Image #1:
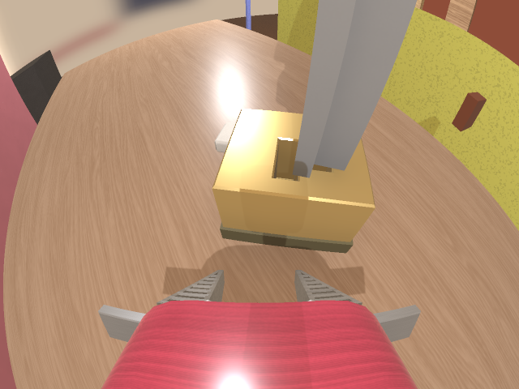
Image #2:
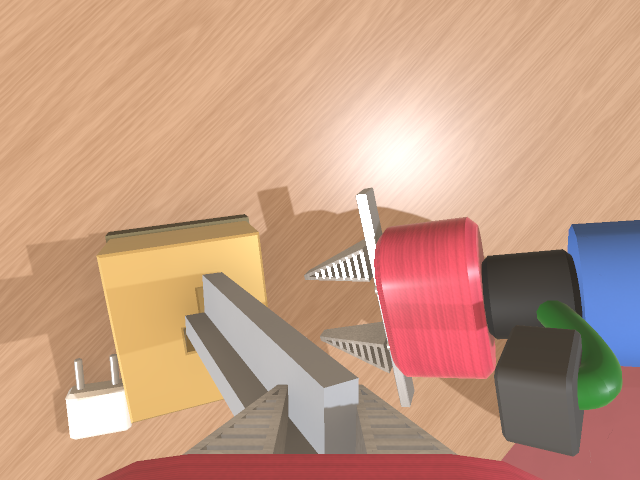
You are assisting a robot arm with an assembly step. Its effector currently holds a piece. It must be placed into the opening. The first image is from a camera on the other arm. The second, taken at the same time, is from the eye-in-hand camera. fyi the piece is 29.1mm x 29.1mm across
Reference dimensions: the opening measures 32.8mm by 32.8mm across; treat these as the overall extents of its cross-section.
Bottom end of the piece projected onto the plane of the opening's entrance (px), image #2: (213, 299)
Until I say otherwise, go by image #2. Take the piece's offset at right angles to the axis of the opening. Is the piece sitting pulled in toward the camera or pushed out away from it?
Pulled in toward the camera, 9.3 mm.
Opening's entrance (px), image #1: (304, 159)
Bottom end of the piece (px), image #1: (320, 158)
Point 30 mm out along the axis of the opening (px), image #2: (221, 339)
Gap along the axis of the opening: 2.4 mm
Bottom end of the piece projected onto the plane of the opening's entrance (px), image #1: (320, 161)
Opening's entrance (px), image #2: (215, 316)
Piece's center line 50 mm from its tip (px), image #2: (245, 334)
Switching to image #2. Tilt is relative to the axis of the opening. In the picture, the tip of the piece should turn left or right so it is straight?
right
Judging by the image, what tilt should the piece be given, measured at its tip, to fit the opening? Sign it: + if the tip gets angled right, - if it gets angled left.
9°
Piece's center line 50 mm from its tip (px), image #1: (342, 90)
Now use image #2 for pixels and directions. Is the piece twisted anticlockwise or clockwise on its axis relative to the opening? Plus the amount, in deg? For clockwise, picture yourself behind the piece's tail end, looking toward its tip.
Clockwise, 5°
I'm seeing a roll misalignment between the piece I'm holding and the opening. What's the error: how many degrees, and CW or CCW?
5° CW
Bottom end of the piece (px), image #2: (213, 301)
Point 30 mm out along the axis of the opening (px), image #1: (312, 117)
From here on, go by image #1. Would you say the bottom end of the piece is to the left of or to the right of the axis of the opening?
Right
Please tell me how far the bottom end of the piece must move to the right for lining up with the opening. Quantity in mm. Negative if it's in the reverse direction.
-9.3
